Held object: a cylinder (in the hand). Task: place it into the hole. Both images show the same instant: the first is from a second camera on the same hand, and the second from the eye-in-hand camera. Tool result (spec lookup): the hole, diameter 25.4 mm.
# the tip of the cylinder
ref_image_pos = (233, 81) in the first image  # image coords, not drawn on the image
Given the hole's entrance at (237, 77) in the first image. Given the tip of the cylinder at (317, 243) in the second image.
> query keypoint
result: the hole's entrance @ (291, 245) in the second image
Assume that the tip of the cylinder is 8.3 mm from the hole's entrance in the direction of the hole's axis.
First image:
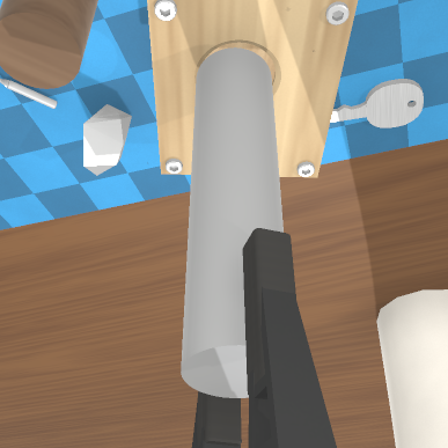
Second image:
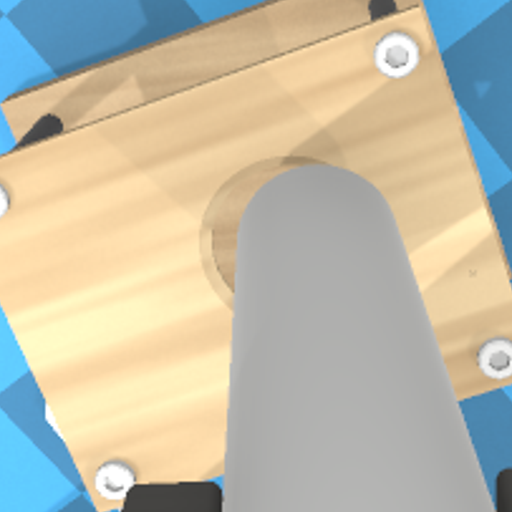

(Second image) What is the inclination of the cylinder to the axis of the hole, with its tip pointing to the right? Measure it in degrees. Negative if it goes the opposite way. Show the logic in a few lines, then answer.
Tip at (317, 243)
50 mm back along its center line: (335, 376)
If it were straight, that would be at (315, 381)
The difference has a component of 19.8 px to the right
At about 8.76 px/mm, that's 19.8 / 8.76 = 2.3 mm
Its rear end leans asin(2.3 / 50) = 3° that way, so its tip points to the left
Final answer: -3
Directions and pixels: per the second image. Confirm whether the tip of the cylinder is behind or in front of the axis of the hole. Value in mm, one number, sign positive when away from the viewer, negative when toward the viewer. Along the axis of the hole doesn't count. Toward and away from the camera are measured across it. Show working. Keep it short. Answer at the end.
The second image: tip at (317, 243), hole at (291, 245)
The first image: tip at (233, 81), hole at (237, 77)
Let g be the gap along the axis, d the offset away from the second image's camera, and s the offset to the right in the second image
s ≈ 4.0 mm
In the second image it looks -0.7 mm out along the axis: 0.32 g + 0.95 d - 0.03 s = -0.7
In the first image it looks 1.1 mm out along the axis: 0.61 g + 0.34 d - 0.71 s = 1.1
Solving: g = 8.4 mm, d = -3.4 mm
Final answer: -3.4
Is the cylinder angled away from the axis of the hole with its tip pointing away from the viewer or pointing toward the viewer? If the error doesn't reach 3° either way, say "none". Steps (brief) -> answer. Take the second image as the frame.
If it were straight, the cylinder would be seen about 18° from end-on
It's seen about 18° from end-on
Its rear end leans 18 - 18 = 0°
Final answer: none
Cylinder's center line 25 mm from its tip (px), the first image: (234, 132)
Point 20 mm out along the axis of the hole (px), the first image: (238, 118)
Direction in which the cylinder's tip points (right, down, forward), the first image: [0.01, -0.79, 0.62]
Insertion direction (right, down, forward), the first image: [0.02, -0.82, 0.58]
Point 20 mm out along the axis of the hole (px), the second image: (288, 290)
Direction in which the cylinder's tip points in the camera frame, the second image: [-0.02, -0.33, 0.94]
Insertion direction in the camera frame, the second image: [0.03, -0.34, 0.94]
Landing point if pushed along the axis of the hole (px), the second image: (317, 226)
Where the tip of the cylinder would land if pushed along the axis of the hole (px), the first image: (233, 65)
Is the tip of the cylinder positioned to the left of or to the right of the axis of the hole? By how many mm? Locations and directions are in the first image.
1.3 mm left
